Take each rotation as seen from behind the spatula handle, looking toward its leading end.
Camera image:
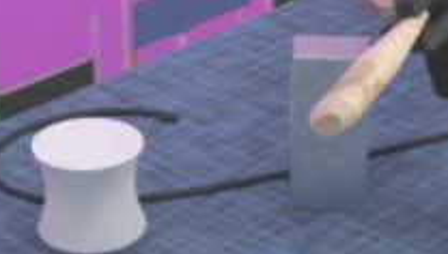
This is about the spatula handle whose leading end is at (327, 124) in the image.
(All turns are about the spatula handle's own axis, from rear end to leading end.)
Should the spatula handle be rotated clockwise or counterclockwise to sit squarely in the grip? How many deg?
Counterclockwise, 14.5 degrees

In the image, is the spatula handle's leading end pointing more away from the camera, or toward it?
Toward

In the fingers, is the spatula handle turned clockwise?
Yes
